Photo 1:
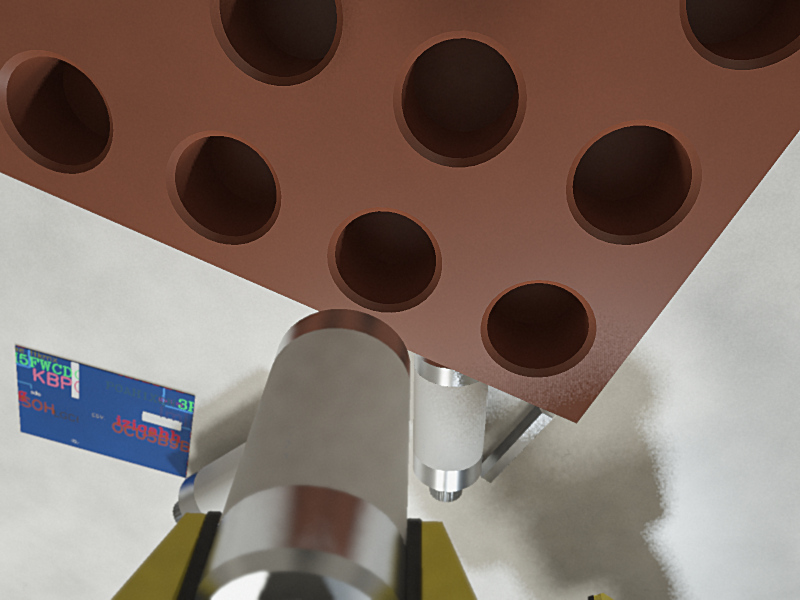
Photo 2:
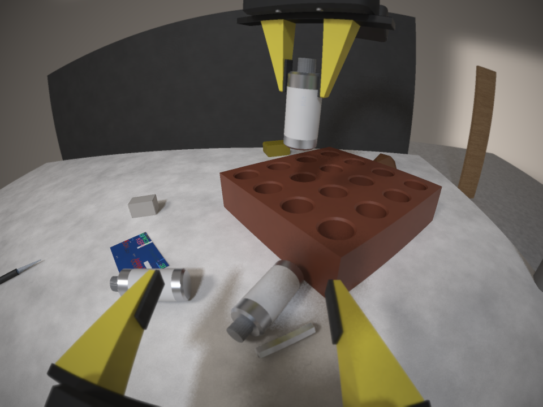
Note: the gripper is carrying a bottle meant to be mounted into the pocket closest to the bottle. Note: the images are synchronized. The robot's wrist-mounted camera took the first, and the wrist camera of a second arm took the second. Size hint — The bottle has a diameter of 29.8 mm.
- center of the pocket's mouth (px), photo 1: (384, 262)
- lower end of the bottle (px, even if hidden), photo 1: (344, 361)
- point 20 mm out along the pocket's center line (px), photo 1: (373, 293)
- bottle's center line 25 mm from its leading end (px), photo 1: (331, 436)
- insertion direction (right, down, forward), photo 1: [0.13, -0.49, 0.86]
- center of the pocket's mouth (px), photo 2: (297, 204)
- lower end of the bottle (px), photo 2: (299, 145)
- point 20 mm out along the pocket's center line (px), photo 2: (298, 185)
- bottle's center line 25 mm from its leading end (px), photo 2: (302, 118)
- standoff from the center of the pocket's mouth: 58 mm
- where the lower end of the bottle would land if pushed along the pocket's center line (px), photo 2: (299, 203)
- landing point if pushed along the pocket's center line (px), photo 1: (384, 252)
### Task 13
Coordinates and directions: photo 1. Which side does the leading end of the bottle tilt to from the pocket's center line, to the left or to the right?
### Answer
left
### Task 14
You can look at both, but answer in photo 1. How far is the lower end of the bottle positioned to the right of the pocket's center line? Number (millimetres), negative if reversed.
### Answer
-1
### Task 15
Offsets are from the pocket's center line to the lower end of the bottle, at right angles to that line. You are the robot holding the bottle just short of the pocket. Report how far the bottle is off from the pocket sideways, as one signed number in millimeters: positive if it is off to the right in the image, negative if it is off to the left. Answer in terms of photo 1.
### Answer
-1 mm
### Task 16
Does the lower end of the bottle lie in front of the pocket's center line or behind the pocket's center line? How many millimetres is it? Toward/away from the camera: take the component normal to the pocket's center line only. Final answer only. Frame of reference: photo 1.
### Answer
3 mm in front
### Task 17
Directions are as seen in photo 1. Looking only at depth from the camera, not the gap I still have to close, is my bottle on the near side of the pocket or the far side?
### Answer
It's on the near side.
